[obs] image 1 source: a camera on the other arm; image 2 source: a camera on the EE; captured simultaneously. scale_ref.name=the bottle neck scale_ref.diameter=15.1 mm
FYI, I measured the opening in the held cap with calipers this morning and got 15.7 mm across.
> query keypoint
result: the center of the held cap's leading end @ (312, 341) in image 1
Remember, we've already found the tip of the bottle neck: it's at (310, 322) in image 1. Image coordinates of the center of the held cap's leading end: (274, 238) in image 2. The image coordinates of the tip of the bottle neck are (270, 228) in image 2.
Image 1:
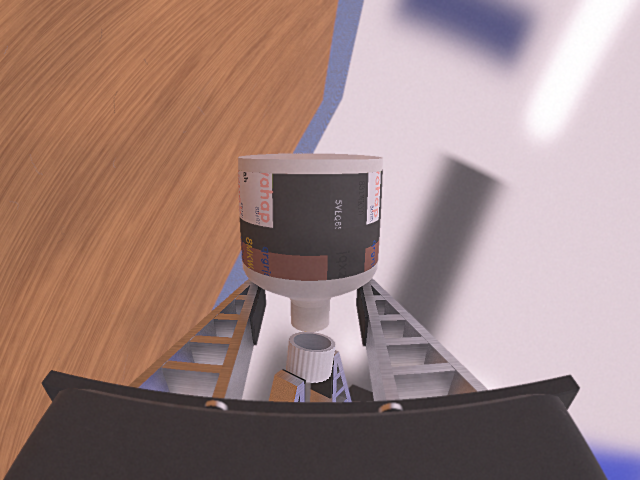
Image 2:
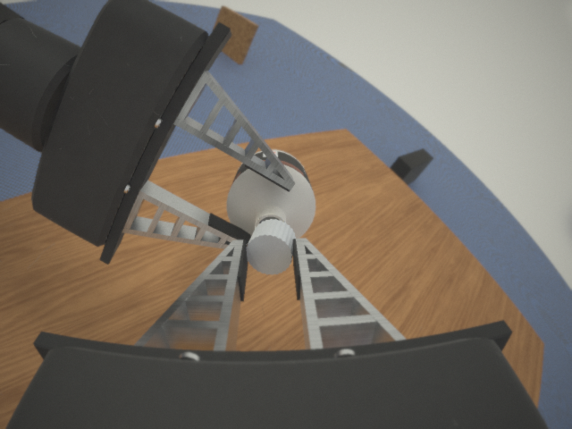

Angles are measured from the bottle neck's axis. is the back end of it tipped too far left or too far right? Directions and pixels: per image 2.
left
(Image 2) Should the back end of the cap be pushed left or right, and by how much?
Right, 10°
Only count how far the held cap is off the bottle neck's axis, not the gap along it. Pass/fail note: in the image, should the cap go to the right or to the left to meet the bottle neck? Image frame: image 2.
To the left
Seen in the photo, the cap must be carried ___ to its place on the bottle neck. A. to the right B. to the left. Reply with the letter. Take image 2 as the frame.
B
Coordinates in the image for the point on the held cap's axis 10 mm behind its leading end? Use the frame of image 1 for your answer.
(309, 362)
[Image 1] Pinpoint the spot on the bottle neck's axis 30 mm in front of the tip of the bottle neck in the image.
(310, 381)
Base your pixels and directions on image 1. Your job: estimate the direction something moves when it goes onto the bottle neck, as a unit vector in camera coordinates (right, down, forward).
[0.01, -0.96, -0.28]
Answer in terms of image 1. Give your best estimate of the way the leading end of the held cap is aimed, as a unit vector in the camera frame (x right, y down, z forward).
[0.12, -0.98, -0.15]
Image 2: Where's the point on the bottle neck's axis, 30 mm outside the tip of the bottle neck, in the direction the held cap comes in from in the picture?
(270, 262)
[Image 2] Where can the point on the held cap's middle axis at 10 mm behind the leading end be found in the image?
(270, 250)
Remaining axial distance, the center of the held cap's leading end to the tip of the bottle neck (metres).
0.010 m
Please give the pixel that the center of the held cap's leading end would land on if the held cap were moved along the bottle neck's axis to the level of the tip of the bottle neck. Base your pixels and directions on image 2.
(274, 228)
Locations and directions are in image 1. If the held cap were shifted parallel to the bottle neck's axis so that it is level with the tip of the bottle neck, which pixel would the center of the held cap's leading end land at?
(312, 320)
